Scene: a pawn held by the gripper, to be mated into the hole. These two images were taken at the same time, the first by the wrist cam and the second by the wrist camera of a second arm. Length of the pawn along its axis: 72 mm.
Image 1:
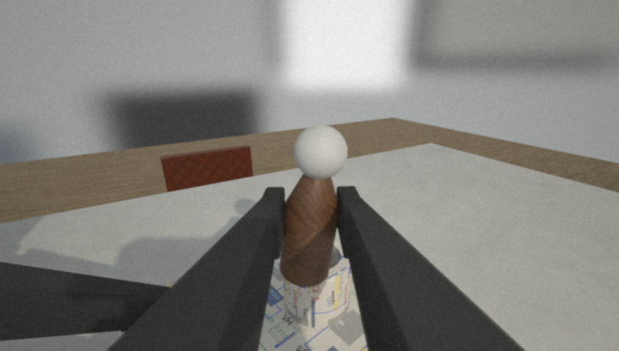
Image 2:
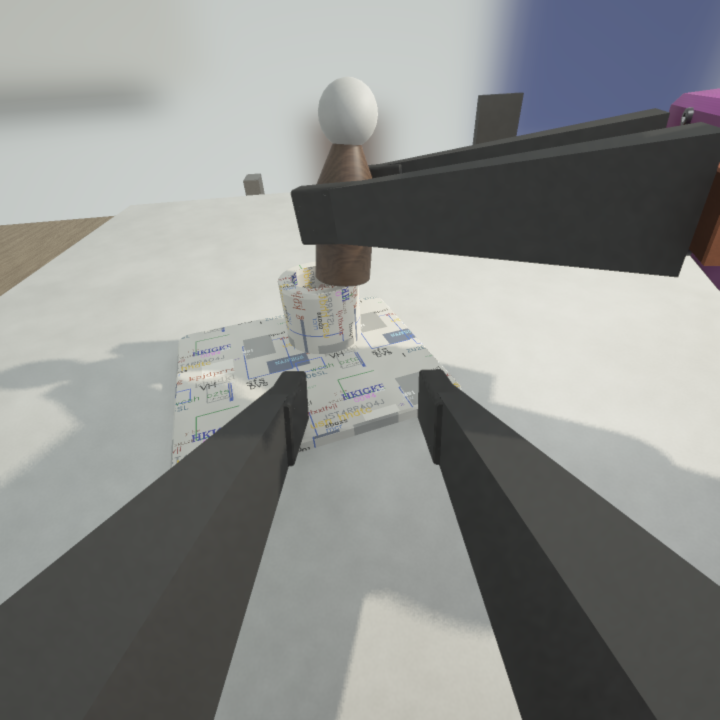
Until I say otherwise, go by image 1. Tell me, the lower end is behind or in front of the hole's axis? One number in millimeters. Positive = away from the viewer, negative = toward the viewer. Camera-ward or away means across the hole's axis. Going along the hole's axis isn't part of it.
-16.1
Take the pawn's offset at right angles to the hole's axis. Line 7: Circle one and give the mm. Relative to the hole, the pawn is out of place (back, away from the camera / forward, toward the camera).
Forward, toward the camera, 16.1 mm
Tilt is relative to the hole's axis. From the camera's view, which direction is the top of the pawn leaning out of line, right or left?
Right
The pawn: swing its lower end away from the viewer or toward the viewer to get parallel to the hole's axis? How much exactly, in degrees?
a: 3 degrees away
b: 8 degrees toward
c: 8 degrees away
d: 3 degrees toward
d
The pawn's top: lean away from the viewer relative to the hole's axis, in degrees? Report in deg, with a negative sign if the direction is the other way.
-3
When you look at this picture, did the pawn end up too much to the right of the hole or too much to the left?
left
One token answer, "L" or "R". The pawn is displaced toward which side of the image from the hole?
L
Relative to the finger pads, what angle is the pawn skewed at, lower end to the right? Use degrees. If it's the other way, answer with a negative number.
-7
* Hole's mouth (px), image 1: (316, 254)
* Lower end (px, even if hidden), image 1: (304, 268)
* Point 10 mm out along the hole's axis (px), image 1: (316, 239)
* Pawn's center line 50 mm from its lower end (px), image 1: (316, 177)
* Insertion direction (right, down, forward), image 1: [0.01, 0.93, 0.37]
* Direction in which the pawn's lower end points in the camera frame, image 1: [-0.11, 0.90, 0.42]
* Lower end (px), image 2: (342, 277)
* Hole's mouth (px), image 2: (317, 276)
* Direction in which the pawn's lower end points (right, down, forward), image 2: [-0.05, 0.86, 0.51]
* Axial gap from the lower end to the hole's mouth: 3.9 mm
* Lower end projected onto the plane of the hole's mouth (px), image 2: (343, 285)
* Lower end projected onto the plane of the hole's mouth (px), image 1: (304, 275)
